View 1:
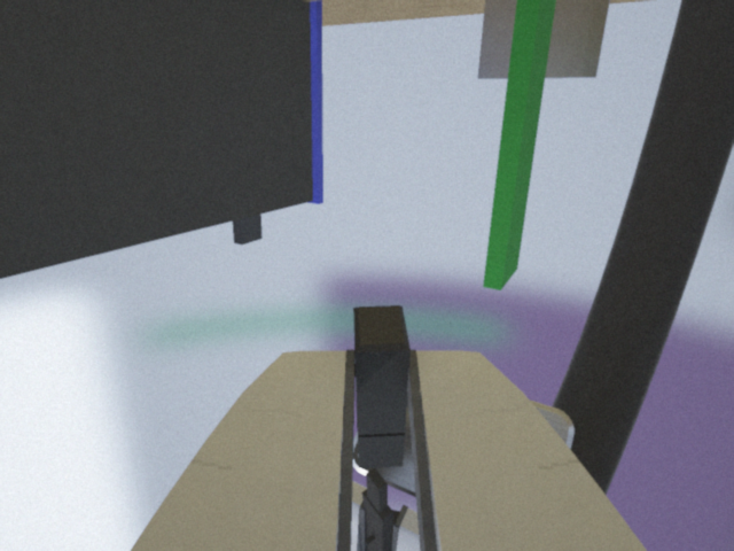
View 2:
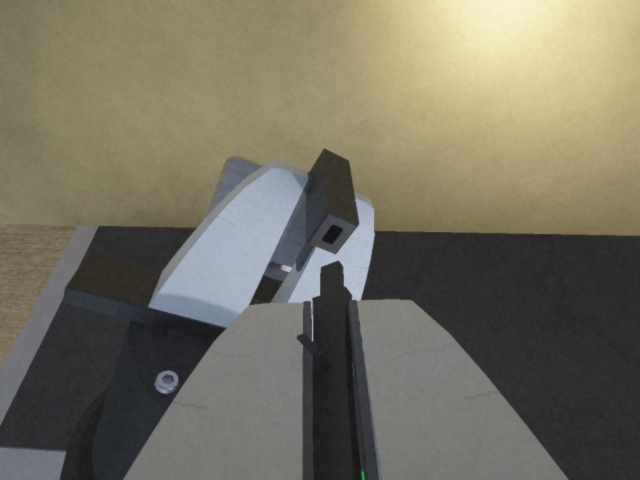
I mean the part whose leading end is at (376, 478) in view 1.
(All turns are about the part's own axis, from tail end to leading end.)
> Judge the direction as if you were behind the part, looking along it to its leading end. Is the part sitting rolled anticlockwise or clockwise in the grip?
anticlockwise
